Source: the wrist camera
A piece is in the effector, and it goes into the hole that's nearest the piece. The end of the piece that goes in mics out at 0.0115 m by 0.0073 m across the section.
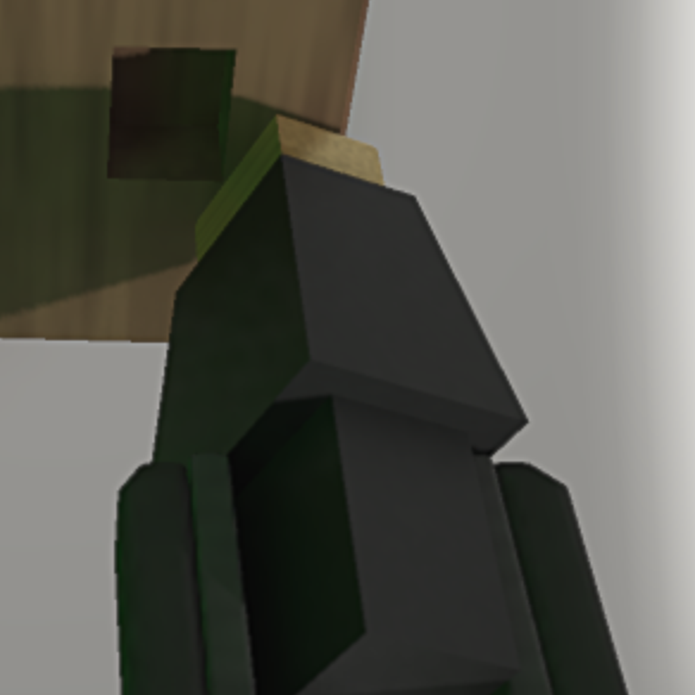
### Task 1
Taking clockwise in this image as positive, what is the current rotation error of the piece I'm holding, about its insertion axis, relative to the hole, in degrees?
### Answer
+23°

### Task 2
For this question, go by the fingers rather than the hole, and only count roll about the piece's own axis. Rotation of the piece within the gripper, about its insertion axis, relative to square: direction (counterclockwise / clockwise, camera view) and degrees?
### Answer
clockwise, 23°

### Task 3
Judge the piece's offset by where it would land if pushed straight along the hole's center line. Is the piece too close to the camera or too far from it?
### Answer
Too far

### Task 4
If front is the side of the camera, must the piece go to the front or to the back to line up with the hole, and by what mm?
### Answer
To the front, 5.1 mm.

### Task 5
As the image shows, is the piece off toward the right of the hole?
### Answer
Yes
